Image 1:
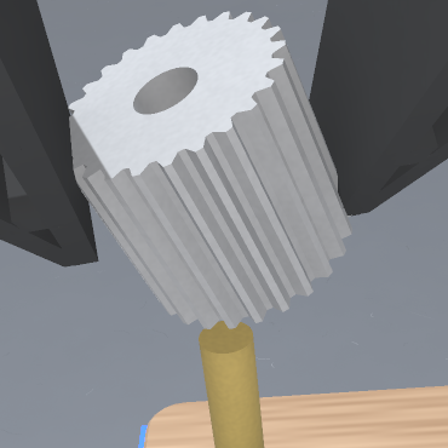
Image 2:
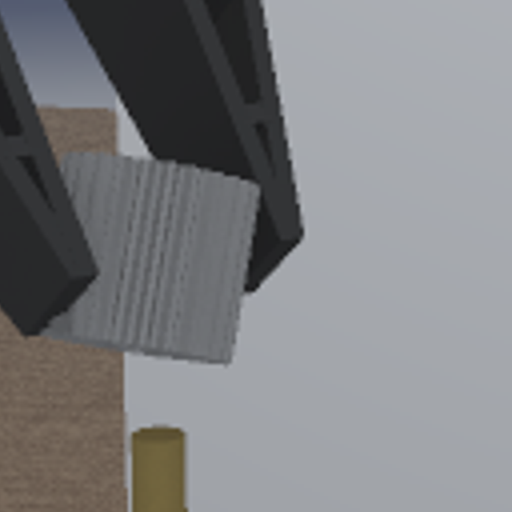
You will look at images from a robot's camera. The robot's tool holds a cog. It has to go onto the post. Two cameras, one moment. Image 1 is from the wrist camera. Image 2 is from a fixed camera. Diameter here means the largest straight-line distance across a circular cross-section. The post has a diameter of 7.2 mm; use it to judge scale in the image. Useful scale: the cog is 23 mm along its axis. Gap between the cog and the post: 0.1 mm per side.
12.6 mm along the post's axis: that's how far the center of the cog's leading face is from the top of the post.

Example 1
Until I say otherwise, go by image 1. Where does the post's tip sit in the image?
(225, 336)

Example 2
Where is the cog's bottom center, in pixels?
(249, 245)

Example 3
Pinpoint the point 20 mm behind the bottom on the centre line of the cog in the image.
(179, 116)

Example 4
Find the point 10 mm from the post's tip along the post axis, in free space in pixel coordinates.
(217, 272)

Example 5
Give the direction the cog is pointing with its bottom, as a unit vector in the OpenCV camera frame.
[0.42, 0.61, 0.68]

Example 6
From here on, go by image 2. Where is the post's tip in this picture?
(158, 434)

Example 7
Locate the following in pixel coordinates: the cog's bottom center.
(131, 348)

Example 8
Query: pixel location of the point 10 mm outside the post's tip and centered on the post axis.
(156, 361)

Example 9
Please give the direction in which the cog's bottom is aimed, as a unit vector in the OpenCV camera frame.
[-0.15, 0.98, -0.12]

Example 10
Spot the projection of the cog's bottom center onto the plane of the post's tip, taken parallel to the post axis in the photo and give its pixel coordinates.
(134, 442)

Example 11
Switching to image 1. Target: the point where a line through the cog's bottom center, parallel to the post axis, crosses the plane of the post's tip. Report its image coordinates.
(256, 326)

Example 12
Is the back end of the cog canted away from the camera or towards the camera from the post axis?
towards

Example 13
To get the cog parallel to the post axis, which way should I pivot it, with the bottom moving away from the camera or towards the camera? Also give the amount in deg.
towards, 11°

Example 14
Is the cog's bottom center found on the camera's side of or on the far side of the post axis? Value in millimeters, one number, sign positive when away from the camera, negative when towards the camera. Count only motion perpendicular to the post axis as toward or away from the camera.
1.3

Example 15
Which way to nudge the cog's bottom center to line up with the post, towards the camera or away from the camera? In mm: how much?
towards, 1.3 mm
